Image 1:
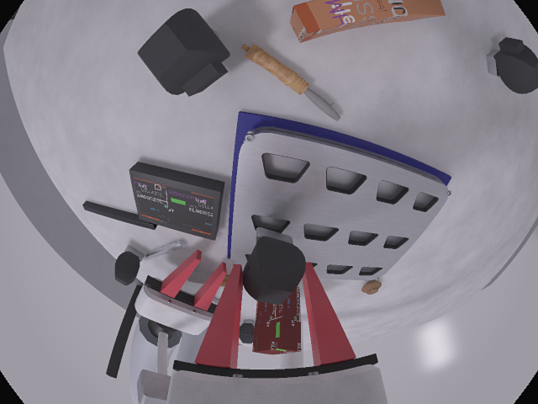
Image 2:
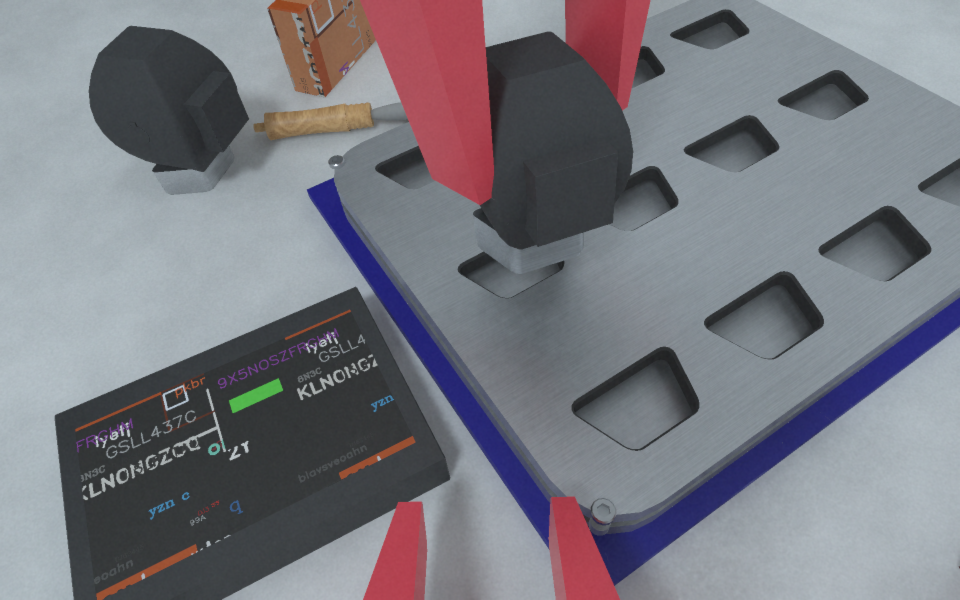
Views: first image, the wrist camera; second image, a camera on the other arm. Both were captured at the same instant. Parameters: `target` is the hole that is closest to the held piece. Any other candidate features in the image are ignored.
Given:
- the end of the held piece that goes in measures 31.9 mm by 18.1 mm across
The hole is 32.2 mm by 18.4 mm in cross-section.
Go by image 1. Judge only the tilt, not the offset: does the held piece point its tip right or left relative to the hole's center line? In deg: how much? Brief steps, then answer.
Tip at (271, 238)
50 mm back along its center line: (273, 288)
If it were straight, that would be at (268, 292)
The difference has a component of 4.4 px right
At about 1.47 px/mm, that's 4.4 / 1.47 = 3.0 mm
Its back end leans asin(3.0 / 50) = 3° that way, so its tip points left
Final answer: left, 3 degrees
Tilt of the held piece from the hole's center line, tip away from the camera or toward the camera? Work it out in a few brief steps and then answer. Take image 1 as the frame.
If it were straight, the held piece would be seen about 49° from end-on
It's seen about 42° from end-on
Its back end leans 49 - 42 = 7° toward the camera, so its tip points away from the camera
Final answer: away
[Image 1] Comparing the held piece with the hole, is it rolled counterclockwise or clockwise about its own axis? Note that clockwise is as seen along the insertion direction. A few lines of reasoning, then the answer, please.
Across its tip, its midline runs from (254, 234) to (287, 243)
Matched to the hole, that would run from (254, 236) to (288, 240)
So it's rolled about 12° clockwise
Final answer: clockwise
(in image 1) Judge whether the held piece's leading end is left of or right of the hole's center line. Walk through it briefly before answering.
Tip at (271, 238), hole at (269, 225)
Gap along the axis ≈ 10.0 mm
Pushed straight in, it lands at (272, 230)
Its miss has a component of 2.9 px right
Scale that way ≈ 1.14 px/mm
Offset = 2.9 / 1.14 = 2.5 mm
Final answer: right
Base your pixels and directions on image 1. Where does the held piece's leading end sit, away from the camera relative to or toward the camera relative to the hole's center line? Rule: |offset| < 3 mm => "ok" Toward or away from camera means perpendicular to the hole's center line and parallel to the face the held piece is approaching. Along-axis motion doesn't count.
away
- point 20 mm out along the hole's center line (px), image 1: (268, 243)
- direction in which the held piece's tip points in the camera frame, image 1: [-0.01, -0.52, 0.85]
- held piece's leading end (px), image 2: (537, 246)
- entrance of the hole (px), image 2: (517, 262)
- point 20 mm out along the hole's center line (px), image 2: (517, 216)
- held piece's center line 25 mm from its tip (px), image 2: (534, 173)
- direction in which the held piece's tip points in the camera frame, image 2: [0.10, 0.70, 0.71]
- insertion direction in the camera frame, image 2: [0.06, 0.60, 0.80]
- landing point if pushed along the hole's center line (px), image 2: (536, 268)
